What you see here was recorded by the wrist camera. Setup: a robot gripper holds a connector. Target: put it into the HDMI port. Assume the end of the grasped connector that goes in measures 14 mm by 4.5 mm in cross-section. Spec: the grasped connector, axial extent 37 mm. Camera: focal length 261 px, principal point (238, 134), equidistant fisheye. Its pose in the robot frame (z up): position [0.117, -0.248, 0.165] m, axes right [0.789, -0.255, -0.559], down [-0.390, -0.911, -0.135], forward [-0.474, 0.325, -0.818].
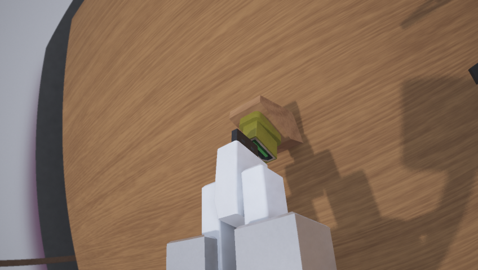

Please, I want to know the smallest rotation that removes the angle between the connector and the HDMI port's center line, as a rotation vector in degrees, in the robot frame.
[-7, 0, -1]
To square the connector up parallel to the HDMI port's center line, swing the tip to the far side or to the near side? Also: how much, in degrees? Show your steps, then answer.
Tip at (243, 139)
30 mm back along its center line: (243, 206)
If it were straight, that would be at (236, 202)
The difference has a component of 3.9 px to the far side
At about 1.49 px/mm, that's 3.9 / 1.49 = 2.6 mm
Its tail end leans asin(2.6 / 30) = 5° that way, so its tip points to the near side
Final answer: 5° to the far side
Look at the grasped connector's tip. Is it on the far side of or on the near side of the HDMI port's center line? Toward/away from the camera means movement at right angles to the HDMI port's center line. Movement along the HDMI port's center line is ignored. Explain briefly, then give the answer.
Tip at (243, 139), HDMI port at (259, 150)
Gap along the axis ≈ 2.8 mm
Pushed straight in, it lands at (243, 134)
Its miss has a component of 15.3 px to the near side
Scale that way ≈ 1.62 px/mm
Offset = 15.3 / 1.62 = 9.4 mm
Final answer: near side
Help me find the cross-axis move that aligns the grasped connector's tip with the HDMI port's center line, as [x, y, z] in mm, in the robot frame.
[-0.1, -6.5, -10.0]
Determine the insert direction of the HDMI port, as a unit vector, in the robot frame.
[0.00, 0.84, -0.54]
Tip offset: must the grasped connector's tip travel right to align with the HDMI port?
yes
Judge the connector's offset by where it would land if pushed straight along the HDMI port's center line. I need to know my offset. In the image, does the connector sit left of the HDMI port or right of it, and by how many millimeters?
Left of it, 7.4 mm
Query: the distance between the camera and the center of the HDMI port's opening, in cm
11.6 cm
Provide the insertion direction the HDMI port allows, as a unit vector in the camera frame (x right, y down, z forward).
[0.09, -0.69, 0.72]
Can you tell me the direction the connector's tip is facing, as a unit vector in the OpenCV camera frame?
[0.01, -0.76, 0.66]
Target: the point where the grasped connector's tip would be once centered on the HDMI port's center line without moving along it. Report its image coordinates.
(259, 155)
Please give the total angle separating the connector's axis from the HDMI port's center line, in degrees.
7
